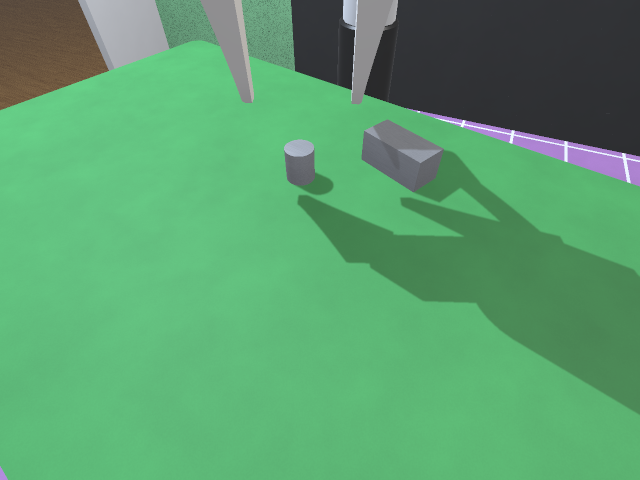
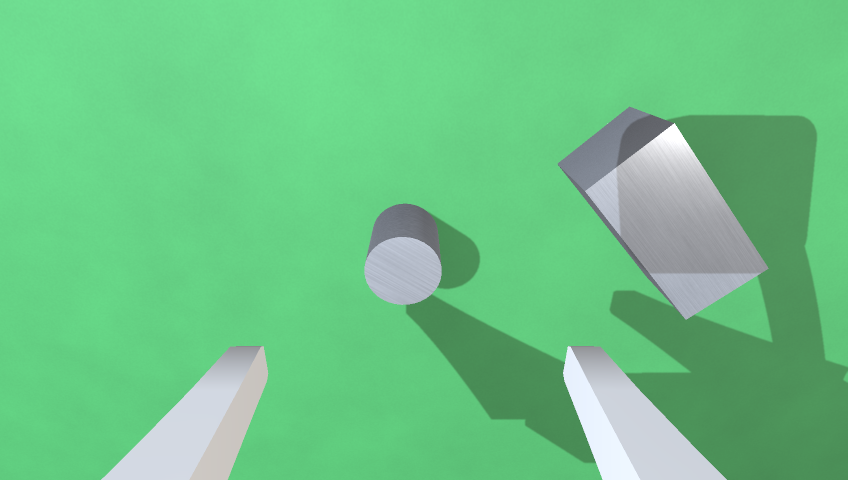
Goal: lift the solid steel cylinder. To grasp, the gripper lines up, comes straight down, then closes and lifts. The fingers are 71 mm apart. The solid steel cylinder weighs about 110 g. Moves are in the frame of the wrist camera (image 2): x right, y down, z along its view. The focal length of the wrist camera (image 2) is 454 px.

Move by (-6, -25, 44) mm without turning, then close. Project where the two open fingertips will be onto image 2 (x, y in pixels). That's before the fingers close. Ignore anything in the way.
(294, 249) and (506, 249)

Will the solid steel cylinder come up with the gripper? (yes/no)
yes
